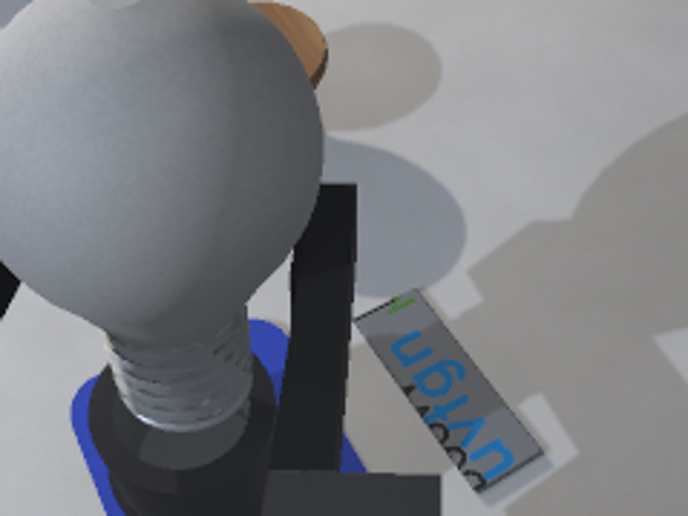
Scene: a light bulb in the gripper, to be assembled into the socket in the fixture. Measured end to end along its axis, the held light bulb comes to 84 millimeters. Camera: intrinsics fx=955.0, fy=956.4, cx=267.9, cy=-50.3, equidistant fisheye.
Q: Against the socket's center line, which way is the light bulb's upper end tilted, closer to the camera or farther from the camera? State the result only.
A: Farther

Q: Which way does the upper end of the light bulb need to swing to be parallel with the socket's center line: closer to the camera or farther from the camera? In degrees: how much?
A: 7 degrees closer

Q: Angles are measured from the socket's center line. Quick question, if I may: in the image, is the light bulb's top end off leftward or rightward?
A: It is off 4° rightward.

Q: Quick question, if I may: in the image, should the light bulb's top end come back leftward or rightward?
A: It should come back 4° leftward.

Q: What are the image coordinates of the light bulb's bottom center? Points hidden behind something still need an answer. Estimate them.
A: [185, 379]

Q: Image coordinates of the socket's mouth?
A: [180, 407]

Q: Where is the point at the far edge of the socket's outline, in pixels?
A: [161, 352]

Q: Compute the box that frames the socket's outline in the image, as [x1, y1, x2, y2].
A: [113, 349, 249, 469]

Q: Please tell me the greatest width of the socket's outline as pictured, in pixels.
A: 137

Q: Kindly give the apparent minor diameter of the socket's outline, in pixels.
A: 119

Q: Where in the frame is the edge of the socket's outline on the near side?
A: [201, 465]

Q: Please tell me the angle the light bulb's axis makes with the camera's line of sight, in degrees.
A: 36

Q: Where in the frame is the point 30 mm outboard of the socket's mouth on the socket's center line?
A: [153, 330]

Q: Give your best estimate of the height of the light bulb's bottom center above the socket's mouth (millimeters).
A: 8.2

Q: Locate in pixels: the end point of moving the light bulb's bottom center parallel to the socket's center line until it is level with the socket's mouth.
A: [192, 398]

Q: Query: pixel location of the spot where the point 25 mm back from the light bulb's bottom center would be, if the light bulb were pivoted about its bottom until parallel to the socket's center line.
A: [163, 310]

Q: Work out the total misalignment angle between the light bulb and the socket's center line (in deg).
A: 8

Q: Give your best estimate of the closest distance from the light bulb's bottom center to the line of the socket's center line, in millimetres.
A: 3.0
